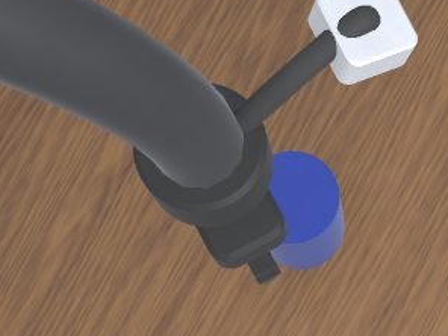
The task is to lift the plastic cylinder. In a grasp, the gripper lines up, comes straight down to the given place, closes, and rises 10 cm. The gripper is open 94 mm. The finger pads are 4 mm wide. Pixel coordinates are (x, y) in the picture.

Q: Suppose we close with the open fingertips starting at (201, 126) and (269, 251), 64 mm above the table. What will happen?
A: A finger catches its edge, and pushes it aside.
